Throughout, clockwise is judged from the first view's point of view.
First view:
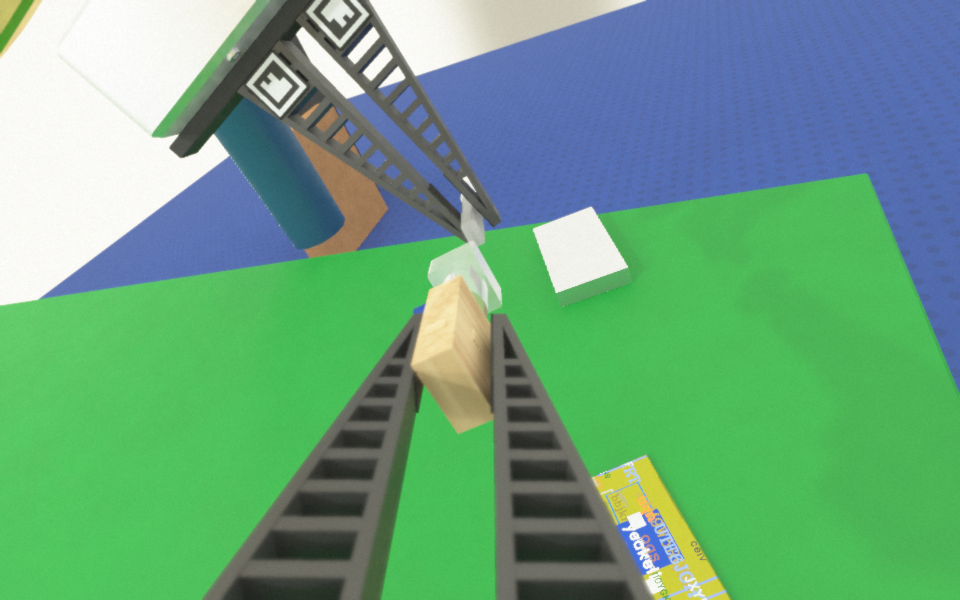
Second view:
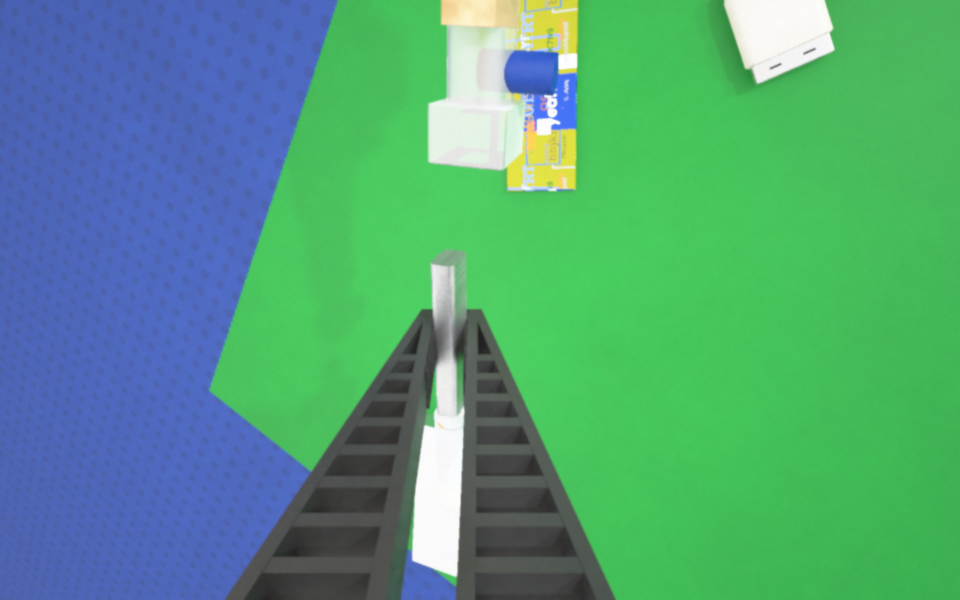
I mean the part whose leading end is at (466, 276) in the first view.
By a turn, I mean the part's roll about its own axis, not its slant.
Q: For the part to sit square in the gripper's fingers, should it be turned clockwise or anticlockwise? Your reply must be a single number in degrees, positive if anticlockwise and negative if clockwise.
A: -28
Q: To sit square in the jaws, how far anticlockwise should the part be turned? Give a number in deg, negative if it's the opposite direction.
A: -28
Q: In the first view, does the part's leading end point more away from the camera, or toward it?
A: away
